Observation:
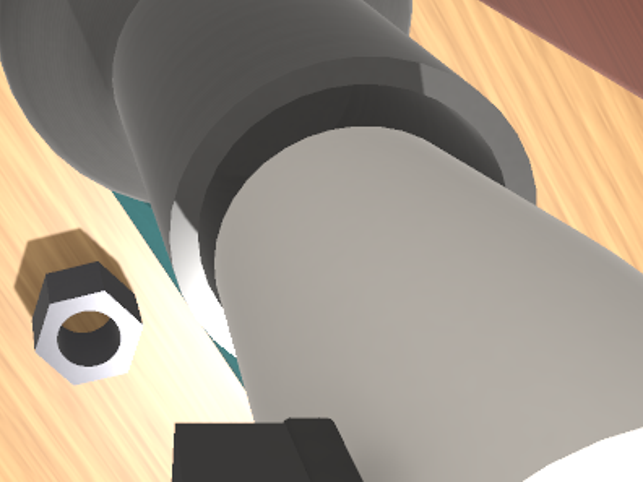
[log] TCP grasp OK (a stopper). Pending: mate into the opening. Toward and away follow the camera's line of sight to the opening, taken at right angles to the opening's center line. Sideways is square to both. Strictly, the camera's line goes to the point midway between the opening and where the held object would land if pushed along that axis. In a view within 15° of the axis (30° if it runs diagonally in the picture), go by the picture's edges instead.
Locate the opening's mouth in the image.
(352, 228)

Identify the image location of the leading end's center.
(349, 252)

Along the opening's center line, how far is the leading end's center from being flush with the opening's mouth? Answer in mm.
5 mm

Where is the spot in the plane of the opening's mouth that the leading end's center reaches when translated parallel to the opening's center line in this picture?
(322, 212)

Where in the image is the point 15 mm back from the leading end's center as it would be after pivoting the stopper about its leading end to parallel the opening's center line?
(458, 414)

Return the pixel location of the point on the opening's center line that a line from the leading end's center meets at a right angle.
(382, 269)

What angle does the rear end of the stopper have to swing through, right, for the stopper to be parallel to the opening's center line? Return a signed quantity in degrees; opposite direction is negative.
-2

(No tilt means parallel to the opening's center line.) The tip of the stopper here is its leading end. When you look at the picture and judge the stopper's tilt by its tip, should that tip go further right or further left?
The tip should go further right.

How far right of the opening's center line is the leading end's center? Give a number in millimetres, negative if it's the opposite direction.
-1

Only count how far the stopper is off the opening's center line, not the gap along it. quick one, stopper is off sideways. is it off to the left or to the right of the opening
to the left

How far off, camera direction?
2 mm too close to the camera.

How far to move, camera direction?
2 mm away from the camera.
